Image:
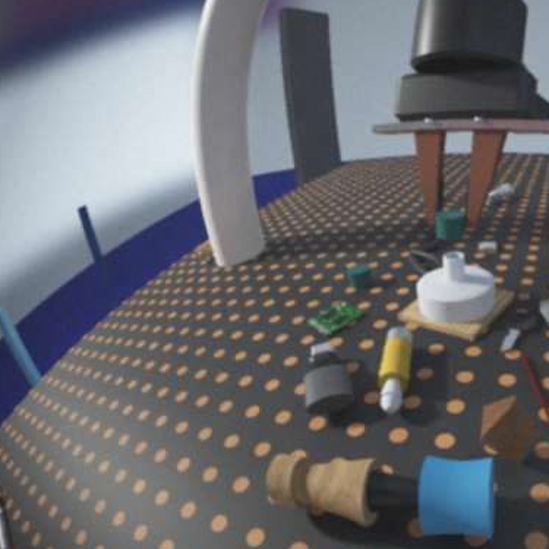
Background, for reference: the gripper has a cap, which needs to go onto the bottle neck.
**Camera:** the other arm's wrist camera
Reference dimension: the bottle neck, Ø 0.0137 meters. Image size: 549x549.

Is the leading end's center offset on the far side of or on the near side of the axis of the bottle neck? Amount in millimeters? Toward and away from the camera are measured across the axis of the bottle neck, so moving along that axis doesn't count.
Hard to tell from this view: somewhere between 4 mm to the near side and 7 mm to the far side. I'd look again from closer, or from another side.
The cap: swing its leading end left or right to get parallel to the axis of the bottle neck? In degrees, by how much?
1° right
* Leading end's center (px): (451, 234)
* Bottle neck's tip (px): (453, 255)
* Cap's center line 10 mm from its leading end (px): (451, 219)
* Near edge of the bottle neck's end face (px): (453, 260)
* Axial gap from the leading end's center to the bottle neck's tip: 14 mm
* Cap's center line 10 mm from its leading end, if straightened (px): (450, 219)
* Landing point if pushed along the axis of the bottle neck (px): (453, 254)
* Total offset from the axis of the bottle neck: 3 mm
